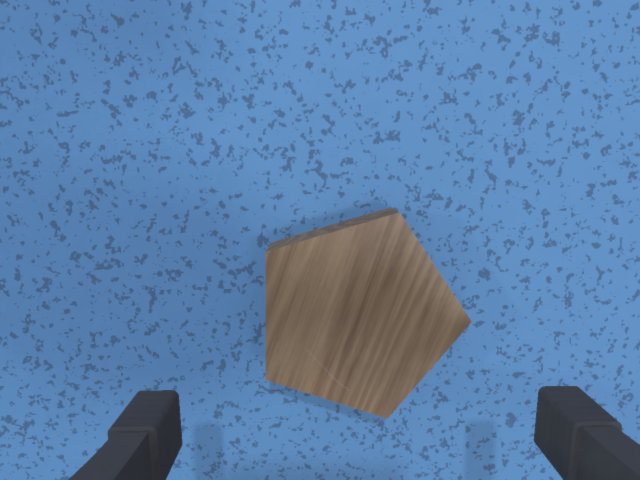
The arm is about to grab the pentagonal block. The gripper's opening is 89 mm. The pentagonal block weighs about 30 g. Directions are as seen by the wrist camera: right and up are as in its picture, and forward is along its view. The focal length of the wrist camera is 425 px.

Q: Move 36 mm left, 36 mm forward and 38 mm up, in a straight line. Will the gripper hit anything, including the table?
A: Yes.

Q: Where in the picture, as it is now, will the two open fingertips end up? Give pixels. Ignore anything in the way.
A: (108, 260) and (373, 258)

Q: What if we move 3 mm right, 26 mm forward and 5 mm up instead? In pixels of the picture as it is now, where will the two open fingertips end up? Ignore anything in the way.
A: (217, 368) and (501, 365)

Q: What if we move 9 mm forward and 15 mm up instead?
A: (192, 351) and (518, 347)

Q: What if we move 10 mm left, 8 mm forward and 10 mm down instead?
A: (153, 444) and (483, 440)

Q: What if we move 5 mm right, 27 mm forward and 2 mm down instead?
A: (224, 387) and (505, 384)
